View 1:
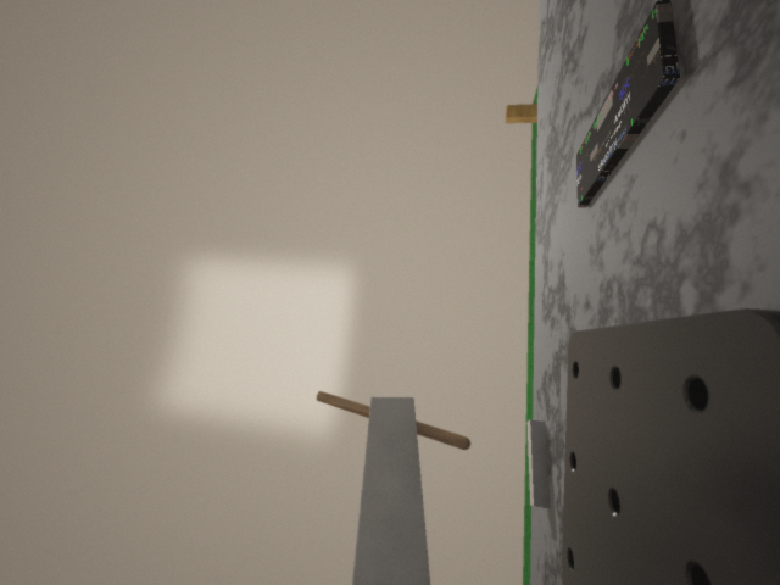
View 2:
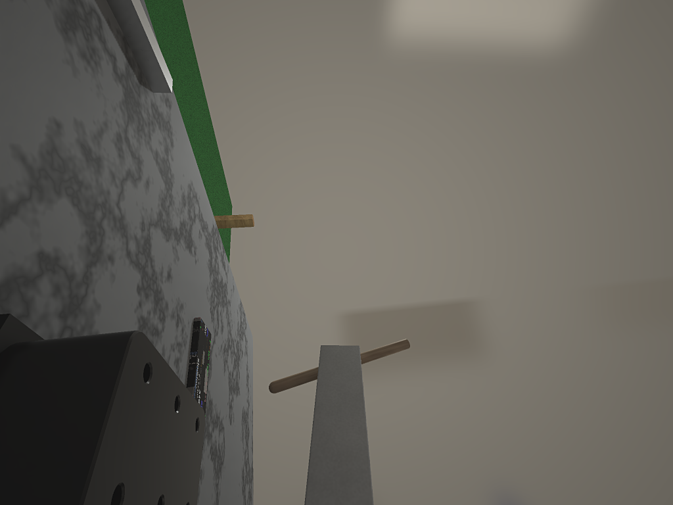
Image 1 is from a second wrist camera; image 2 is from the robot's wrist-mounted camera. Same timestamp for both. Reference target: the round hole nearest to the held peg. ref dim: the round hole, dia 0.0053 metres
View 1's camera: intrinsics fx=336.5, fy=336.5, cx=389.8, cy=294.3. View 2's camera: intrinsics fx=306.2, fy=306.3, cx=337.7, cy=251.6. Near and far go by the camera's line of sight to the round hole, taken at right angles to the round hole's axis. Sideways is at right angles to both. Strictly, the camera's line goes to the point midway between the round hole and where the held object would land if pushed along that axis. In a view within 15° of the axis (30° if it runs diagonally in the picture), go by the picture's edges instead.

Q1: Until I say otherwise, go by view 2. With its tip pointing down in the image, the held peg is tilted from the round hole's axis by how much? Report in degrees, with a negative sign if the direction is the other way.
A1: 10
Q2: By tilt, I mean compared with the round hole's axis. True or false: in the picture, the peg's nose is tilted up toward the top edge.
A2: False
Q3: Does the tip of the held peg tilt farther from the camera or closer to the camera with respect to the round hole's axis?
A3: Closer
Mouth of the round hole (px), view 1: (573, 461)
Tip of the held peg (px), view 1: (470, 445)
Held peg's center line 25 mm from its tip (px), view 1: (405, 423)
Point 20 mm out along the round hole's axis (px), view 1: (509, 451)
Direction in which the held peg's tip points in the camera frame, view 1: [0.90, 0.14, -0.42]
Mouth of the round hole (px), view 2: (177, 403)
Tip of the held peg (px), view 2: (269, 389)
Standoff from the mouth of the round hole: 32.9 mm
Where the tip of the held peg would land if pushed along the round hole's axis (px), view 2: (177, 402)
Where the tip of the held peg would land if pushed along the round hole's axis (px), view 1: (572, 461)
